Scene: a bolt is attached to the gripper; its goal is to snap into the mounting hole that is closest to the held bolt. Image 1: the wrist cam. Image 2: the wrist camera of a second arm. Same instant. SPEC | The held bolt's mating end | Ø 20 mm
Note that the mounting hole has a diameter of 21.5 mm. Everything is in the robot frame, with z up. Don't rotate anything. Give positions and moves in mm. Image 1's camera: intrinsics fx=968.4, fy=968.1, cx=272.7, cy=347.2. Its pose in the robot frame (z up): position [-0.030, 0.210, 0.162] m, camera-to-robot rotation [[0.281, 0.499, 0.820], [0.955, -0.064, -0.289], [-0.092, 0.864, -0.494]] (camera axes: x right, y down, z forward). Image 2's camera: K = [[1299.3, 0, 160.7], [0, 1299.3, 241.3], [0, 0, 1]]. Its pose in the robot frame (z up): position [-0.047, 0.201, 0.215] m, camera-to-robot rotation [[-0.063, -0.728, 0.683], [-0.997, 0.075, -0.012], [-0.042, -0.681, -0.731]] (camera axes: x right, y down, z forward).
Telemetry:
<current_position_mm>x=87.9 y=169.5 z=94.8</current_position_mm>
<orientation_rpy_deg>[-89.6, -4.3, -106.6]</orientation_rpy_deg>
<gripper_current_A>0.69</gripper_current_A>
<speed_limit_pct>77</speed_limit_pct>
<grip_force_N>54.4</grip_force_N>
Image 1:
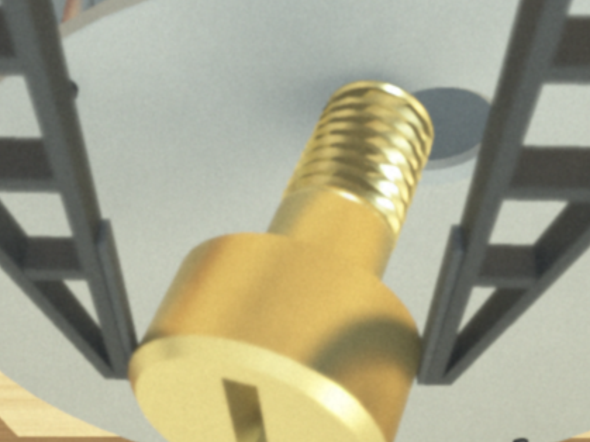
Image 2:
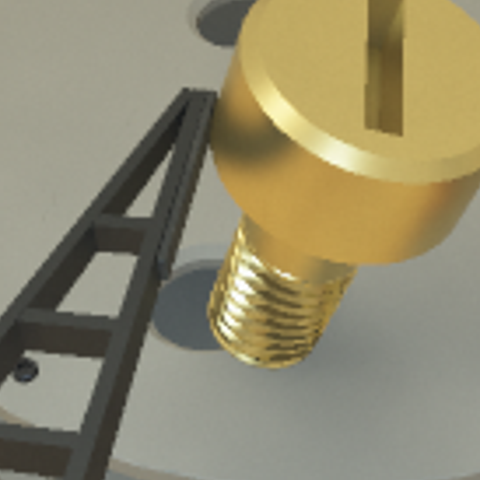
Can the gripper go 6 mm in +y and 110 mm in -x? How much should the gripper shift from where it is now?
x=-110.0 y=6.0 z=0.0
